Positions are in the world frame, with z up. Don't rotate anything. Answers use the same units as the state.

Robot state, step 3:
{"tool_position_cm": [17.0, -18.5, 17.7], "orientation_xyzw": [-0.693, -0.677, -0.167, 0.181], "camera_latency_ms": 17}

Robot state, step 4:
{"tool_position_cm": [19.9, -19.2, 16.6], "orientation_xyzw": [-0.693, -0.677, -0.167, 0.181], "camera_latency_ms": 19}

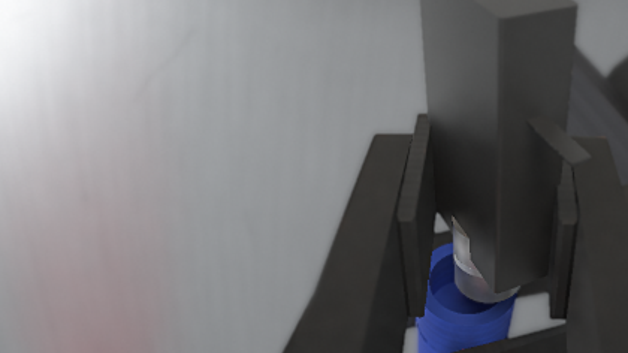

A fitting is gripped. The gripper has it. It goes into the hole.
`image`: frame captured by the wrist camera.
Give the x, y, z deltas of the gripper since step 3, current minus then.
[2.9, -0.7, -1.1]
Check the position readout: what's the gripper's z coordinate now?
16.6
